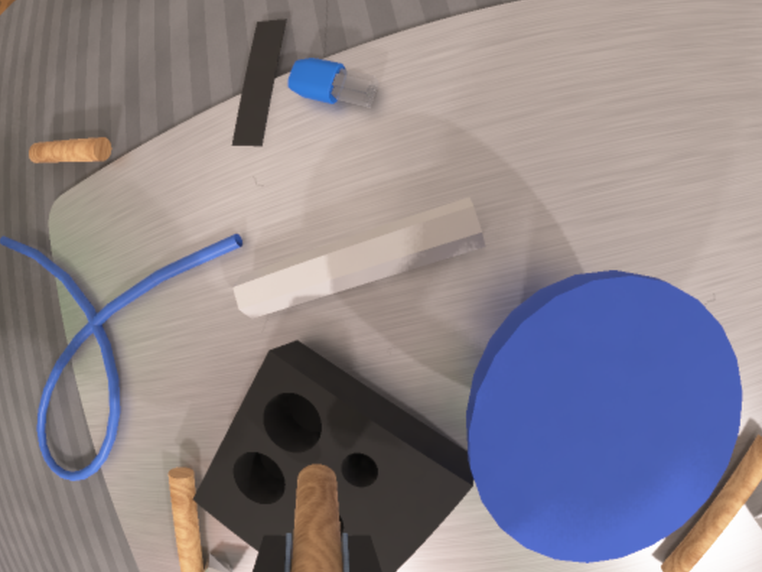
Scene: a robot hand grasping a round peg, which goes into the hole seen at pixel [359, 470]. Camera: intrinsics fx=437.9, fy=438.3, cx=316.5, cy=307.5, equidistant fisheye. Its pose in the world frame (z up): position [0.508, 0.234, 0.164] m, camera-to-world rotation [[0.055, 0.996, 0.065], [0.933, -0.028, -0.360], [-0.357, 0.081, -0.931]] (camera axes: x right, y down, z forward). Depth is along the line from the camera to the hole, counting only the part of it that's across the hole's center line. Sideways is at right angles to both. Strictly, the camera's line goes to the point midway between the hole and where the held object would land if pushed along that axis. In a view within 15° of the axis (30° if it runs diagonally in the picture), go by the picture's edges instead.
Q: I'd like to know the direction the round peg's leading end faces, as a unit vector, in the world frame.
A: [-0.12, -0.35, -0.93]

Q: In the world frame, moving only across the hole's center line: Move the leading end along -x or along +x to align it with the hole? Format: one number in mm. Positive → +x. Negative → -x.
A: +0.2

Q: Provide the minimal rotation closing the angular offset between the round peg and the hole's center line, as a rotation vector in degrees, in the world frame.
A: [20, -7, 0]

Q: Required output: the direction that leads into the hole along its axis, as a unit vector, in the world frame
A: [0.00, 0.00, -1.00]

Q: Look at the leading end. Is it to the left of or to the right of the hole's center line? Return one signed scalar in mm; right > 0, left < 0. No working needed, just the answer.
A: -9.8

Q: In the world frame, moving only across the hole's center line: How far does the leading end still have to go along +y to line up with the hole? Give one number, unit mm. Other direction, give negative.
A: +11.7

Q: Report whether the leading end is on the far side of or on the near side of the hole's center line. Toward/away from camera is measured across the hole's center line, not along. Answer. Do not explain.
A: Far side

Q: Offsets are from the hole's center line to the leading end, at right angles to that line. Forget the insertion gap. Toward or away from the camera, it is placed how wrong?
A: Too far away from the camera

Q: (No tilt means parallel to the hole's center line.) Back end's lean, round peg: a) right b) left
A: a
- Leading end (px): [317, 480]
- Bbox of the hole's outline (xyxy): [341, 452, 378, 487]
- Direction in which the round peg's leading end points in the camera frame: [0.00, -0.19, 0.98]
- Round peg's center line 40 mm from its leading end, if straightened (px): [262, 542]
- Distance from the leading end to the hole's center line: 11.7 mm
